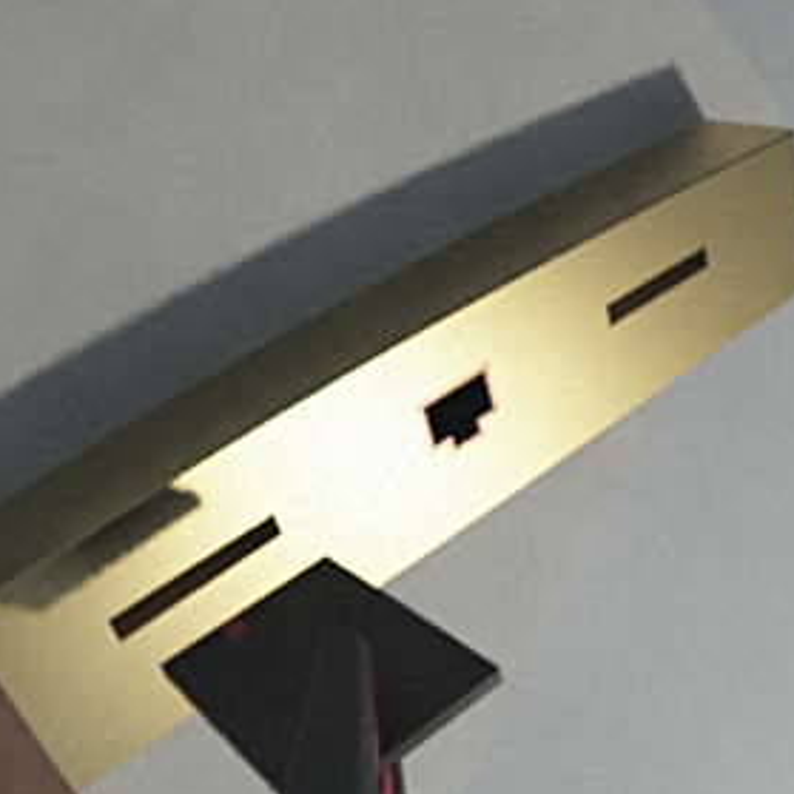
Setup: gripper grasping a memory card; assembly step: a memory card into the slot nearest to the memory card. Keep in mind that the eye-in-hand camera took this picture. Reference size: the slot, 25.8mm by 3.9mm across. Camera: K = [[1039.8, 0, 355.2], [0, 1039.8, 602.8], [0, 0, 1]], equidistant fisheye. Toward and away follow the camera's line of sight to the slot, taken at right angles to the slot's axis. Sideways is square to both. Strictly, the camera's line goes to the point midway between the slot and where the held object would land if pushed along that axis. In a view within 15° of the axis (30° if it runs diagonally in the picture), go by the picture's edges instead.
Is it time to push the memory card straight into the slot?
Yes. It's lined up and straight, so guide it straight in.
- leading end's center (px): (246, 613)
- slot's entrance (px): (198, 576)
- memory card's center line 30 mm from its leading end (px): (395, 736)
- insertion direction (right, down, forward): [-0.56, -0.38, 0.74]
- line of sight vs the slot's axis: 35°
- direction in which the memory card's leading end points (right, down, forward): [-0.55, -0.38, 0.74]
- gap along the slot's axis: 13 mm
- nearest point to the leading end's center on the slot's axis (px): (248, 617)
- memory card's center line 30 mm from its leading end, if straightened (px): (397, 735)
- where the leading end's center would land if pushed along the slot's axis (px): (196, 572)
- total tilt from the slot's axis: 0°
